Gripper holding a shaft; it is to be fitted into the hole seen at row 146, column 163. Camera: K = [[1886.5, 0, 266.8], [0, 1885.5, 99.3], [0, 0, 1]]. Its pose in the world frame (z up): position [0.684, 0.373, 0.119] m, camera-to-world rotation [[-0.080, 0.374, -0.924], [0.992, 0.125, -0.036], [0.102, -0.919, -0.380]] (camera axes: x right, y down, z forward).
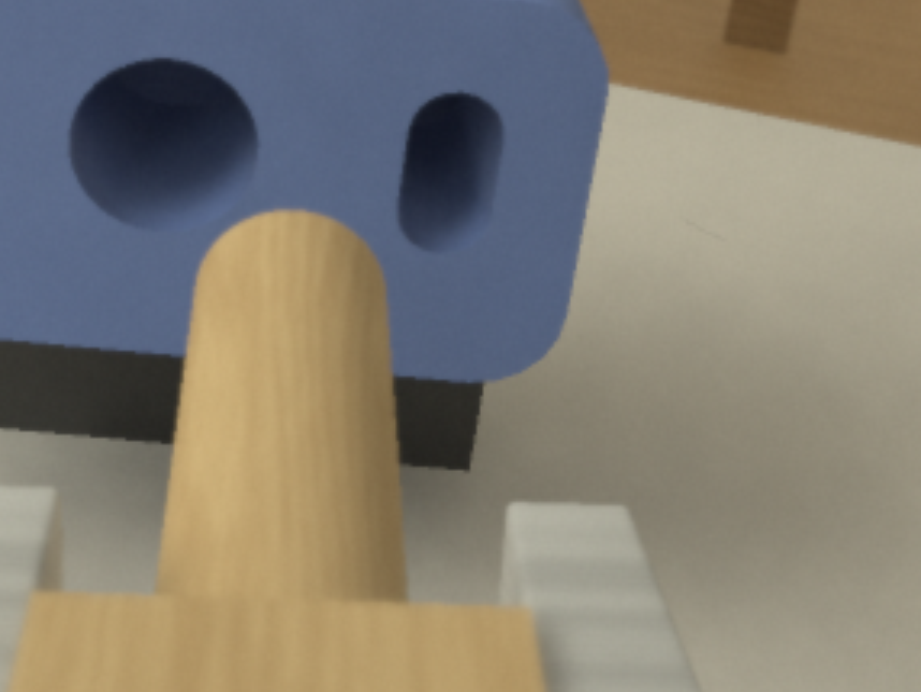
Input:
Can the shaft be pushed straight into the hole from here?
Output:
No. Move the shaft 0.011 m left and 0.003 m closer to the camera. Then slide it straight in.
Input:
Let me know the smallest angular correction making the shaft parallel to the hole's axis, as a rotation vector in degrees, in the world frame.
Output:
[0, 1, 1]
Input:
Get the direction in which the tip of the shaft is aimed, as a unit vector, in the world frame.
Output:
[-1.00, -0.05, -0.01]
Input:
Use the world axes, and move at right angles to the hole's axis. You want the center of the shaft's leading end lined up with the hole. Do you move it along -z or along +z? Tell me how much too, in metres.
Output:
+z, 0.002 m
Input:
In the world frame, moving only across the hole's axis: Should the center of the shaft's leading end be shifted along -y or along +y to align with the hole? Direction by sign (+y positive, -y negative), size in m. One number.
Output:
-0.011
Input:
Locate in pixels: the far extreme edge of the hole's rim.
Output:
(159, 231)
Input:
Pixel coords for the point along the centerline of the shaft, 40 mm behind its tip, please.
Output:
(281, 601)
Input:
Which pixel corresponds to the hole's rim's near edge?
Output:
(167, 58)
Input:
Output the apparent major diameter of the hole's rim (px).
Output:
190 px
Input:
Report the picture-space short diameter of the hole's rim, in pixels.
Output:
172 px
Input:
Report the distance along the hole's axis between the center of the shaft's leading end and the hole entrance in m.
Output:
0.019 m
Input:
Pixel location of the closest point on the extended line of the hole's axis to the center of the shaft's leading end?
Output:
(149, 246)
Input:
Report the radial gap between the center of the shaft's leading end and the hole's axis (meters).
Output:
0.011 m
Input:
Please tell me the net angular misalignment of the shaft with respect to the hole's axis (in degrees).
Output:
1°
